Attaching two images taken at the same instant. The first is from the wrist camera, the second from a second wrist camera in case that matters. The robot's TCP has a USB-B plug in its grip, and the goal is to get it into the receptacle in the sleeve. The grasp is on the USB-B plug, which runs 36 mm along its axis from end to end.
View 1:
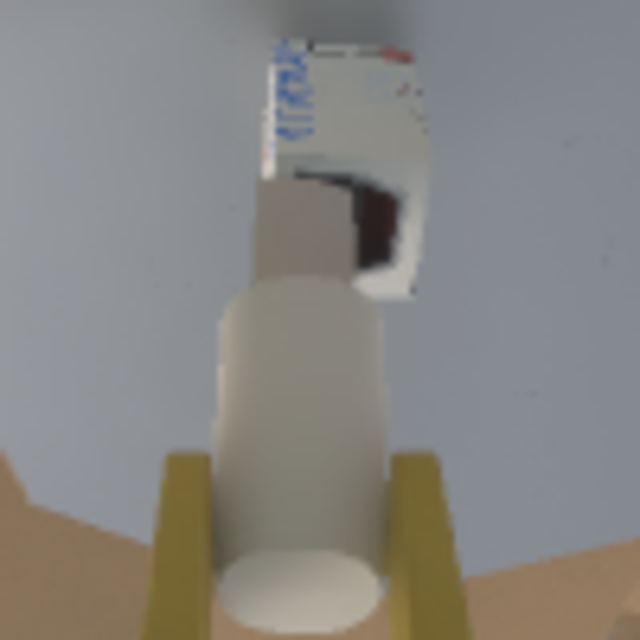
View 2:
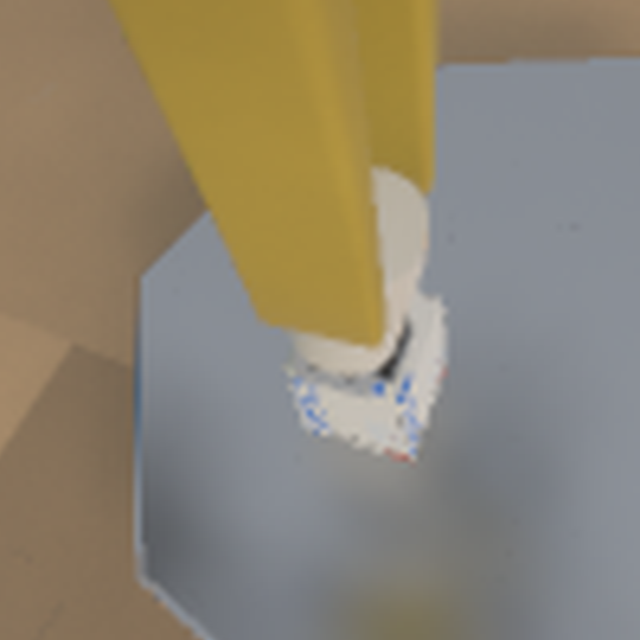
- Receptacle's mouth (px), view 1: (345,227)
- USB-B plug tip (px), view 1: (303,216)
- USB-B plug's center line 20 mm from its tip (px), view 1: (301,406)
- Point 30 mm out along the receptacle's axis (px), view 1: (366,478)
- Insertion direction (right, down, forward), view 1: [0.00, -0.71, 0.70]
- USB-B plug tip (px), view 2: (339,355)
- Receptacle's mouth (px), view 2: (364,332)
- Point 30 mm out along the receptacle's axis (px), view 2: (339,200)
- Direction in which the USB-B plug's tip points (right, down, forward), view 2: [-0.17, 0.10, 0.98]
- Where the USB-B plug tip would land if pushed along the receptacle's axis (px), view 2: (340,358)
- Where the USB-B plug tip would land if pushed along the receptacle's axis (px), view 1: (303,210)

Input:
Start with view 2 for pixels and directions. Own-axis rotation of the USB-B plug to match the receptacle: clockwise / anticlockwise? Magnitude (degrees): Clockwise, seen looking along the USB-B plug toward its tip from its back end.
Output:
4 degrees clockwise

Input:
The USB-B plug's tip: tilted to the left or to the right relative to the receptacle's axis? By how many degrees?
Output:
Unclear from this view: somewhere between 30 degrees left and 1 degree left. I'd look again from closer, or from another side.

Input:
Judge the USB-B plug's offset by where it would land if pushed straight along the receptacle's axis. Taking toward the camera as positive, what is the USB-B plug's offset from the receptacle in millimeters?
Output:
2.2 mm

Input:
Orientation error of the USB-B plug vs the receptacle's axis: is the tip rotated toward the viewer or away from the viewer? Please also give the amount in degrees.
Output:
Hard to tell from this view: somewhere between 8 degrees toward and 20 degrees away. A closer look or another angle would help.

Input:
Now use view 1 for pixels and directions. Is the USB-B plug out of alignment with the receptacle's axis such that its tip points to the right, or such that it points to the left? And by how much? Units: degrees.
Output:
2 degrees right

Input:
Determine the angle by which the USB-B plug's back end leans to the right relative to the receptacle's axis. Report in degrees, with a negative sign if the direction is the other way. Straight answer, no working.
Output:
-2
